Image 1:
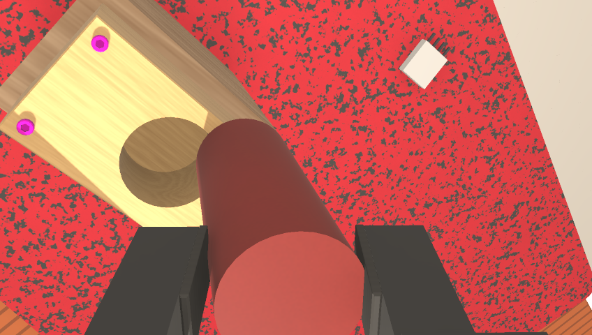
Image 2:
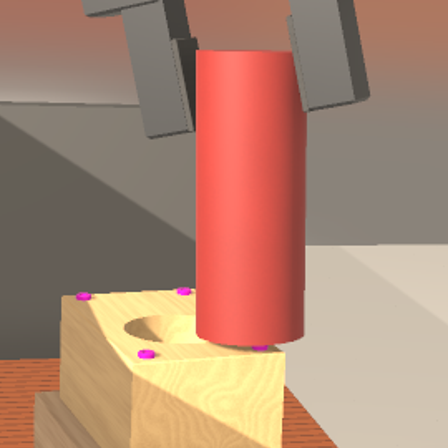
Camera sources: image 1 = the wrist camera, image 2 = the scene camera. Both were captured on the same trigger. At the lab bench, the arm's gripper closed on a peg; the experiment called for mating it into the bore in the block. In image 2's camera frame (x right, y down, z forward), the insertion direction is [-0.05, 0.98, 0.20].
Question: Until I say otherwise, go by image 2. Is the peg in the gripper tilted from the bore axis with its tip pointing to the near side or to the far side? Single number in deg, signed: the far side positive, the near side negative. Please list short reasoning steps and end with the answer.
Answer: If it were straight, the peg would be seen about 74° from end-on
It's seen about 77° from end-on
Its tail end leans 77 - 74 = 3° to the far side, so its tip points to the near side
Answer: -3
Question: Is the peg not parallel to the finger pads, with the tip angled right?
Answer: No
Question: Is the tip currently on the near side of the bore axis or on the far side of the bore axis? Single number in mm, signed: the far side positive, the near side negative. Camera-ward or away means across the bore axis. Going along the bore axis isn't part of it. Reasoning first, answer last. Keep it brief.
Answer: Image 2: tip at [250, 333], bore at [177, 328]
Image 1: tip at [243, 163], bore at [170, 163]
Let g be the gap along the axis, d the offset away from image 2's camera, and s the offset to the right in image 2
s ≈ 20.7 mm
In image 2 it looks -0.8 mm out along the axis: 0.96 g + 0.27 d - 0.01 s = -0.8
In image 1 it looks 3.5 mm out along the axis: 0.37 g - 0.87 d - 0.31 s = 3.5
Solving: g = 2.3 mm, d = -10.4 mm
Answer: -10.4
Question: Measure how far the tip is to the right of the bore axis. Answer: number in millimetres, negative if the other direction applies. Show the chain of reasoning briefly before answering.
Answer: Tip at [250, 333], bore at [177, 328]
Gap along the axis ≈ 2.2 mm
Pushed straight in, it lands at [250, 341]
Its miss has a component of 72.8 px right
Scale that way ≈ 3.51 px/mm
Offset = 72.8 / 3.51 = 20.7 mm
Answer: 20.7
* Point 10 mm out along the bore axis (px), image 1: [172, 175]
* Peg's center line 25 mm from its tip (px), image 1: [253, 193]
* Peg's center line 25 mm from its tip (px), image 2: [250, 245]
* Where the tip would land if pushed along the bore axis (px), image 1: [242, 161]
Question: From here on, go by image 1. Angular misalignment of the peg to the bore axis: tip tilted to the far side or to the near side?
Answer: Far side
